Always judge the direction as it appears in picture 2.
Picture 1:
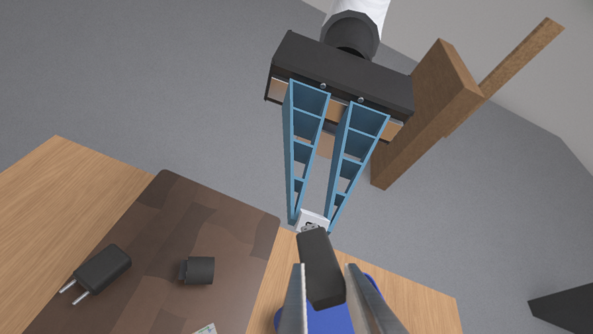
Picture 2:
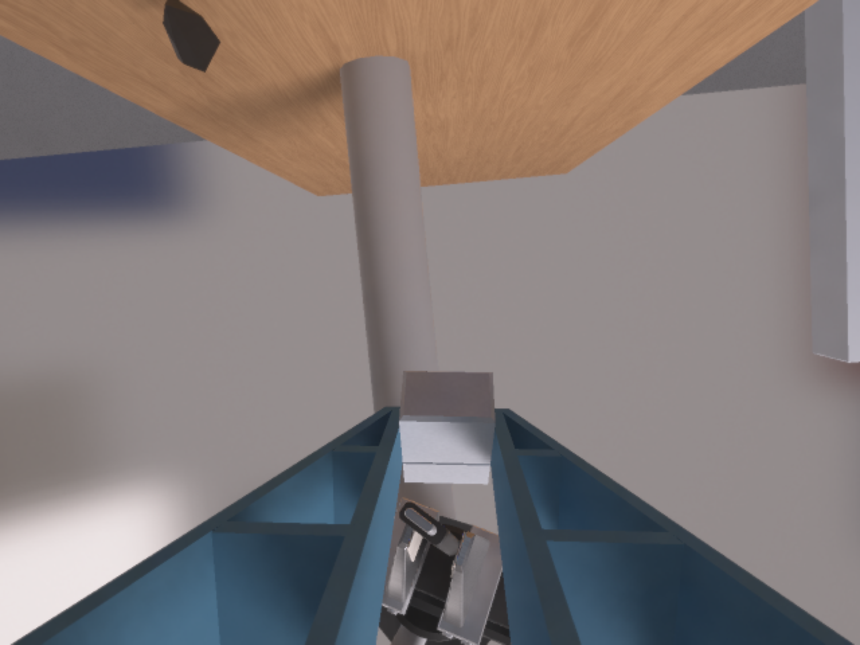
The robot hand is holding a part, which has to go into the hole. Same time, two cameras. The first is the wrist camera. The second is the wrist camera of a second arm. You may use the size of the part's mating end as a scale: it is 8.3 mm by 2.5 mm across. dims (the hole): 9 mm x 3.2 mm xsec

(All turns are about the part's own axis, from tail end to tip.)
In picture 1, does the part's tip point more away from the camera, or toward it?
Away

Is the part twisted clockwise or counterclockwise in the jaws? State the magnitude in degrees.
Clockwise, 15 deg

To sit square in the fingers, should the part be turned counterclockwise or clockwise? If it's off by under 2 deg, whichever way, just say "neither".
Counterclockwise
